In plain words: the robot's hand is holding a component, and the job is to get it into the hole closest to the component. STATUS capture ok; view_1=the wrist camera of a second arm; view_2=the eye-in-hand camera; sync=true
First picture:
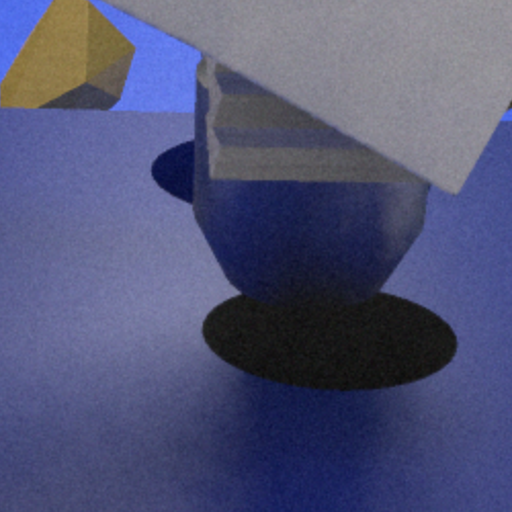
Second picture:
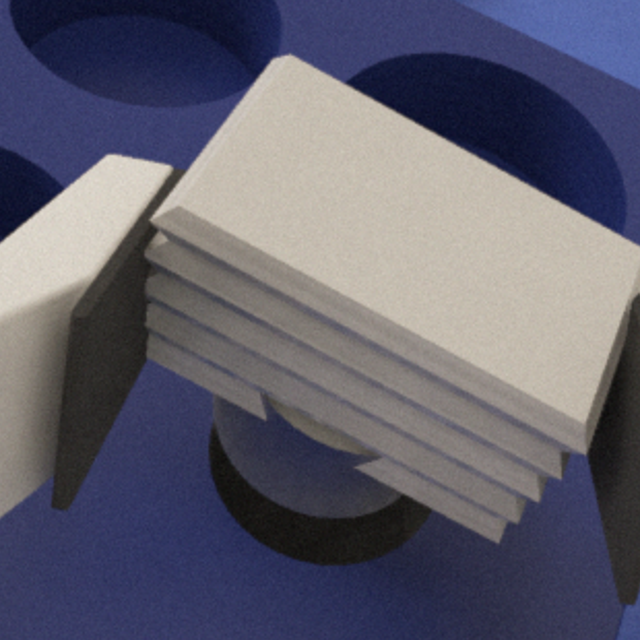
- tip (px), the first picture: [304, 271]
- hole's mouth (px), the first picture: [329, 333]
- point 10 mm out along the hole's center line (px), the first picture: [335, 254]
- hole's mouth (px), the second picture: [328, 452]
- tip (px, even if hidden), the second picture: [311, 438]
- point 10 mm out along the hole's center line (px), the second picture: [344, 414]
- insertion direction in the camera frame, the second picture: [-0.28, 0.59, 0.76]
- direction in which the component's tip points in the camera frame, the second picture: [-0.35, 0.55, 0.76]
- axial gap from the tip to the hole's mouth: 7 mm
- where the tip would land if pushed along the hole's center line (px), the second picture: [301, 464]
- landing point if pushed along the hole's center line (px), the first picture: [301, 324]

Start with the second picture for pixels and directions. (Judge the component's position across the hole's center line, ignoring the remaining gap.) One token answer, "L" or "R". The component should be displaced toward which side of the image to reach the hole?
R

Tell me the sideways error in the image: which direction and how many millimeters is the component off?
Left, 3 mm

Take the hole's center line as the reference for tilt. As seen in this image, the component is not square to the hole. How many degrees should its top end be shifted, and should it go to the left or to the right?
4 degrees, to the left

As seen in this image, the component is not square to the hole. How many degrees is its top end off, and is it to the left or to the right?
4 degrees, to the right

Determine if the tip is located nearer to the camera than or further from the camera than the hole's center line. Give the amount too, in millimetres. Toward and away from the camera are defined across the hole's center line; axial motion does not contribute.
3 mm nearer
